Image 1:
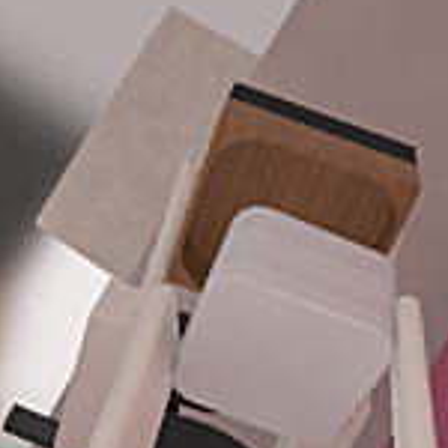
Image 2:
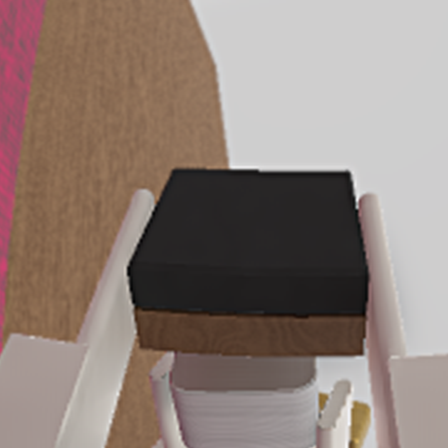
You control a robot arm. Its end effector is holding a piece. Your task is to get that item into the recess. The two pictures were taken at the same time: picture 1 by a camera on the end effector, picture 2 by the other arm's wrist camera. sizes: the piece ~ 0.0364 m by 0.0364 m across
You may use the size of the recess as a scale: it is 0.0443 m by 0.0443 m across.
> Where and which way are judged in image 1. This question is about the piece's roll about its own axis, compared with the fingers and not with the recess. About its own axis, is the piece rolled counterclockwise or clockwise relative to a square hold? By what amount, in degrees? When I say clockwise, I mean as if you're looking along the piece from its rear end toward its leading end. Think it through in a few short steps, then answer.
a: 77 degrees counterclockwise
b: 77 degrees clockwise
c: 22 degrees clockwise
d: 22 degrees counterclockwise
Across its leading end, its midline runs from x=218, y=261 to x=369, y=321
Square in the fingers, that would run from x=214, y=284 to x=376, y=299
So it's rolled about 22° clockwise
Answer: c
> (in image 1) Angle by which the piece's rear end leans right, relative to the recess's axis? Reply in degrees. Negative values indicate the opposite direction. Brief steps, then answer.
Leading end at x=294, y=292
20 mm back along its center line: x=279, y=355
If it were straight, that would be at x=286, y=353
The difference has a component of 6.7 px left
At about 5.24 px/mm, that's 6.7 / 5.24 = 1.3 mm
Its rear end leans asin(1.3 / 20) = 4° that way, so its leading end points right
Answer: -4
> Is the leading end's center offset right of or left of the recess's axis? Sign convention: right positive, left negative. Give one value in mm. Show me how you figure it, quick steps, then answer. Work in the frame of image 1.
Leading end at x=294, y=292, recess at x=285, y=239
Gap along the axis ≈ 17.9 mm
Pushed straight in, it lands at x=300, y=248
Its miss has a component of 15.6 px right
Scale that way ≈ 4.27 px/mm
Offset = 15.6 / 4.27 = 3.7 mm
Answer: 3.7
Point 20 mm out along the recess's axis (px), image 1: x=277, y=288
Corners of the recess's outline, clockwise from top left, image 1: x=224, y=126, x=411, y=193, x=339, y=334, x=172, y=278
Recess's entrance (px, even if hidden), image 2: x=257, y=293
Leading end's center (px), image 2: x=244, y=347
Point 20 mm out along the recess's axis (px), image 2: x=260, y=350
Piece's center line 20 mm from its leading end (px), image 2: x=251, y=400
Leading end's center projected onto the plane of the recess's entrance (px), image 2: x=240, y=295
